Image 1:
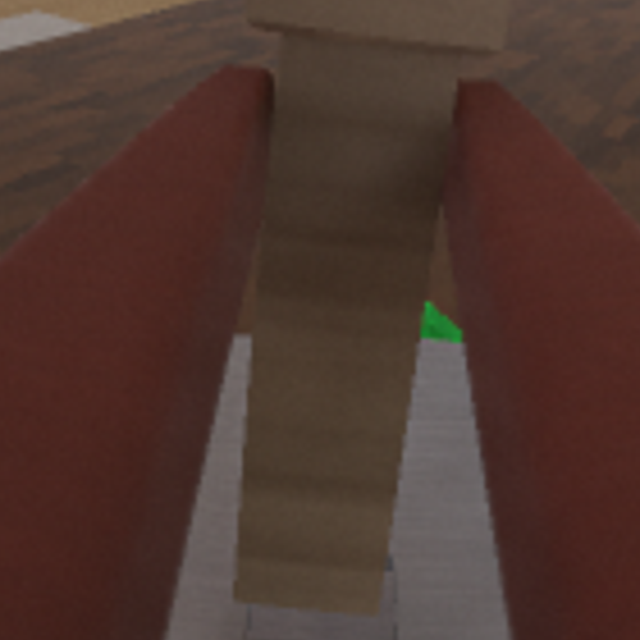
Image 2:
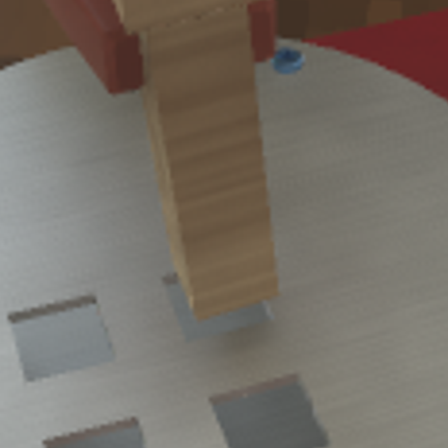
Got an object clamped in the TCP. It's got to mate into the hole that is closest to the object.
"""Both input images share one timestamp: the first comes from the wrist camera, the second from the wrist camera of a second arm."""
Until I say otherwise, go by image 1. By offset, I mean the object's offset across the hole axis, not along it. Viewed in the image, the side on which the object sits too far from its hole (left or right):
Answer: Left
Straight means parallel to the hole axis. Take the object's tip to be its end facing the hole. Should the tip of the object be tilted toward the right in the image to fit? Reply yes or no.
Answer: yes
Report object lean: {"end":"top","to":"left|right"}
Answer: {"end":"top","to":"right"}
